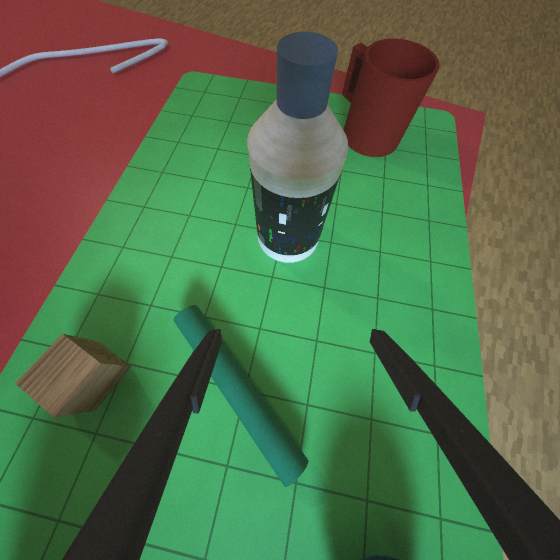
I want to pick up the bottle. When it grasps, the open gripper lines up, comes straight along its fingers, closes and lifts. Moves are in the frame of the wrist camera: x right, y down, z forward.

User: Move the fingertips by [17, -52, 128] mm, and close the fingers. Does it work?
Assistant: No.
